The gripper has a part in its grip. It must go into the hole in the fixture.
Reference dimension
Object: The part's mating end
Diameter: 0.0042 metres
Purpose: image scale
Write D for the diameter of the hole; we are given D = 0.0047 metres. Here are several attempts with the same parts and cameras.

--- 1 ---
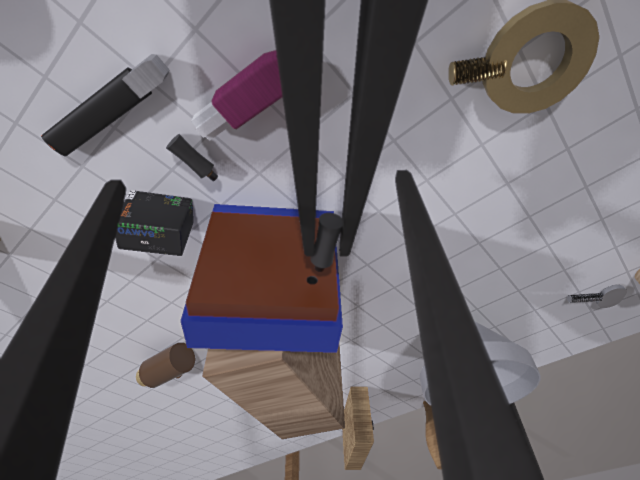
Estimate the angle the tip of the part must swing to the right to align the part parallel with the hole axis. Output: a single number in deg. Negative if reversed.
4
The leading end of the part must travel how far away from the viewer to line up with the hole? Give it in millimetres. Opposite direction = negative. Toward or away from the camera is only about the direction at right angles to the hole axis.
0
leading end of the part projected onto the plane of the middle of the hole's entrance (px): [317, 280]
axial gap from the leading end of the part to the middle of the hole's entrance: 8 mm

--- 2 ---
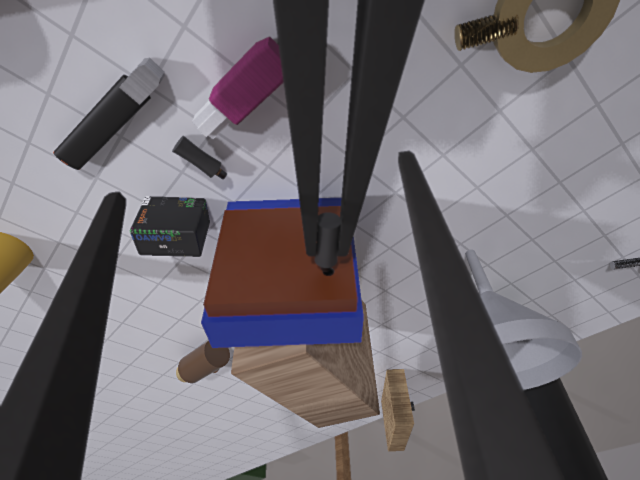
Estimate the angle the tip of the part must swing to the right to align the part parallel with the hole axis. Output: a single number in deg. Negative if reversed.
4
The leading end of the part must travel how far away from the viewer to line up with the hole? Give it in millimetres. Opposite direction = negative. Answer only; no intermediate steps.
0
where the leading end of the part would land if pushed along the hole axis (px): [325, 271]
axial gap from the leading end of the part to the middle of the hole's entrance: 2 mm

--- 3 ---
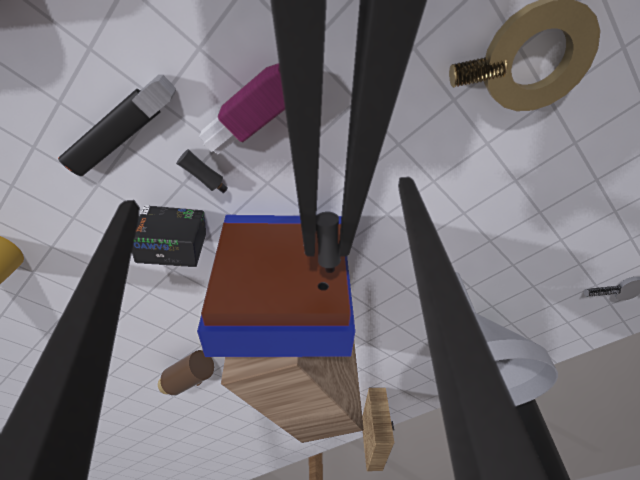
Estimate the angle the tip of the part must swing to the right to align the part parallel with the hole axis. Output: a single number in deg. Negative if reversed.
-6
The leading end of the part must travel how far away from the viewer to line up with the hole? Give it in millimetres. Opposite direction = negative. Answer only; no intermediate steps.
0
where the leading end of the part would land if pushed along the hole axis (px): [328, 287]
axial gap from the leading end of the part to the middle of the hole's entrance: 12 mm

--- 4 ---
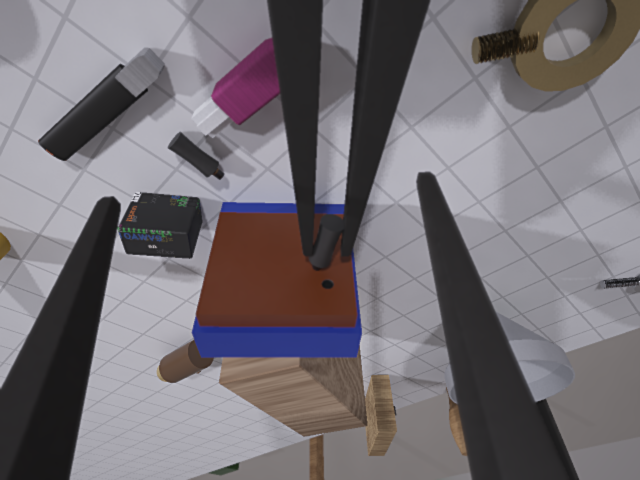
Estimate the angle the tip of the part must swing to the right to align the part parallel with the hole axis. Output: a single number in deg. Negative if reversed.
11
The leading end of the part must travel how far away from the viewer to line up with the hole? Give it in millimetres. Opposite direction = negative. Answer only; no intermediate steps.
-8
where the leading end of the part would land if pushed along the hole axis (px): [316, 268]
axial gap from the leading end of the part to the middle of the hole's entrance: 1 mm

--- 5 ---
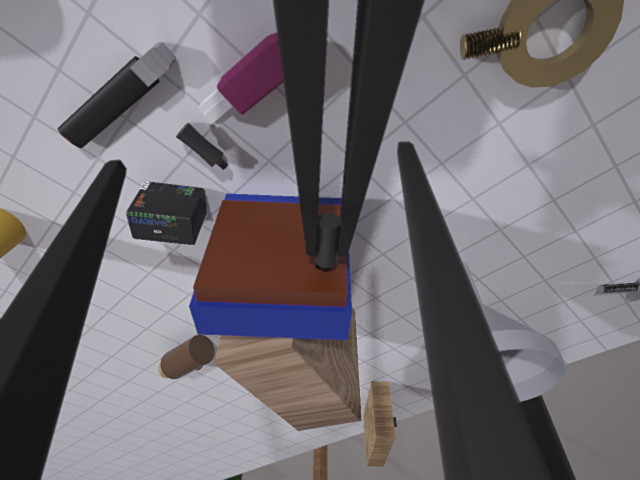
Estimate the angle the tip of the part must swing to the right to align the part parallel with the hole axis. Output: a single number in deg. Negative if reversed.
0
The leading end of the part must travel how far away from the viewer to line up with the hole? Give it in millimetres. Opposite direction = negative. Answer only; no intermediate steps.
2
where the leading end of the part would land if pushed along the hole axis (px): [325, 268]
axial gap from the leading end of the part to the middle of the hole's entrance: 0 mm

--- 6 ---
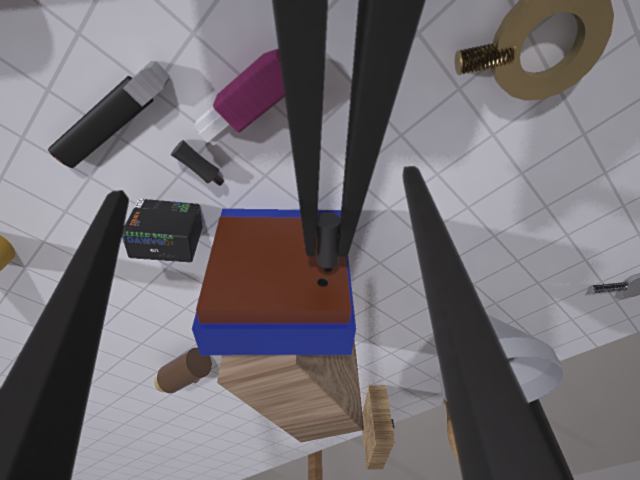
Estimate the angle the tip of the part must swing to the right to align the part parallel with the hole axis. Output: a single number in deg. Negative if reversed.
-3
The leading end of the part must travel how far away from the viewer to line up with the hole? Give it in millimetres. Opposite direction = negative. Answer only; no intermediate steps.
-3
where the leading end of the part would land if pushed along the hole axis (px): [327, 277]
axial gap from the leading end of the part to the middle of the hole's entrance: 5 mm

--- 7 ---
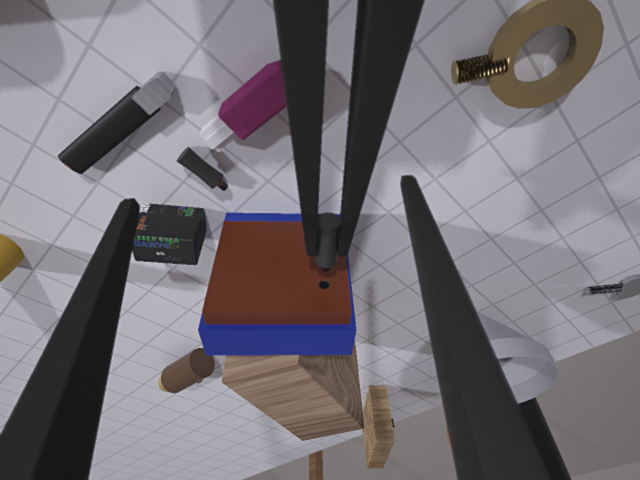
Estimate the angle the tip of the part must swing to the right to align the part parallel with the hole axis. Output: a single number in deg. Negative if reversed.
0
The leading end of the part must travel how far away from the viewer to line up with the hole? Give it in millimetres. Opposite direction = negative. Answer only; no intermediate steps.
0
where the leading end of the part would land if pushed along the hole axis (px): [324, 284]
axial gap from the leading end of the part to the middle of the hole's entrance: 11 mm

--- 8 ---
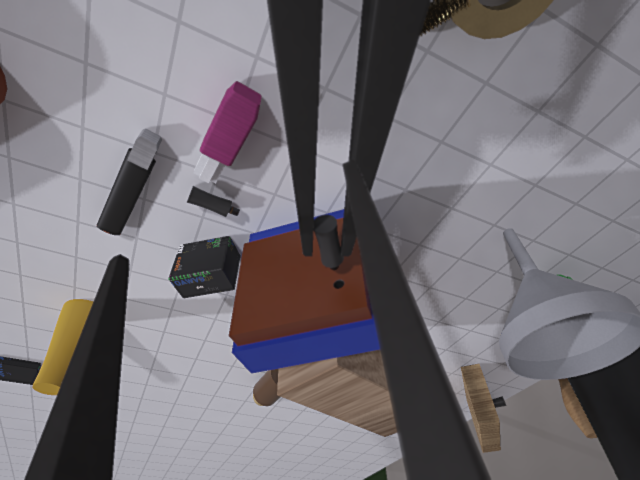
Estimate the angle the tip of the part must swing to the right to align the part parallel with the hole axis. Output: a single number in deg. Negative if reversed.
7
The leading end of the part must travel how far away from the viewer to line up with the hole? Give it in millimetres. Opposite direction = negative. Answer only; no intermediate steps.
-3
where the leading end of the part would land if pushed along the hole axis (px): [339, 278]
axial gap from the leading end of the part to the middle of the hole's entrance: 8 mm
